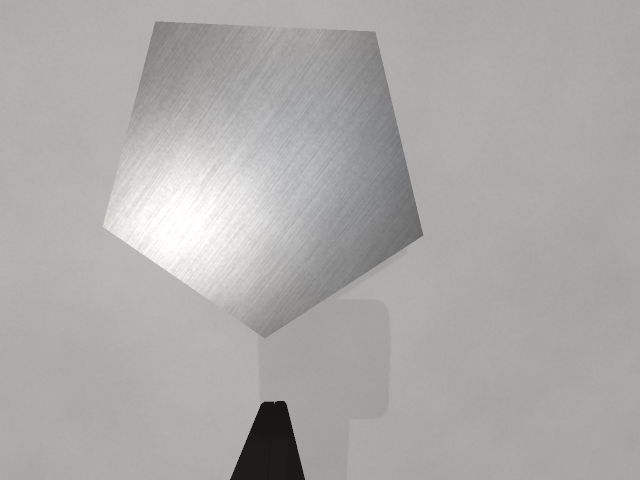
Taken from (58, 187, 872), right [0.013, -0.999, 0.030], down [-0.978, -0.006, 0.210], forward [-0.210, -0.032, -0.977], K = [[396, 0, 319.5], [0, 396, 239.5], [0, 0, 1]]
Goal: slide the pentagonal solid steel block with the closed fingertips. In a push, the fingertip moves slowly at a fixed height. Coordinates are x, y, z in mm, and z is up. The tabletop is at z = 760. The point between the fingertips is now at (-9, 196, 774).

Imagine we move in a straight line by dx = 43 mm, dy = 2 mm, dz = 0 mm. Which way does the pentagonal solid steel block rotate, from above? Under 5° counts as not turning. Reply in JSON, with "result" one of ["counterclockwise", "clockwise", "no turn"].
{"result": "no turn"}

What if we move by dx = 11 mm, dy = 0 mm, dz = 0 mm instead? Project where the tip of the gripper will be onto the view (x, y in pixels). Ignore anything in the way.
(274, 367)
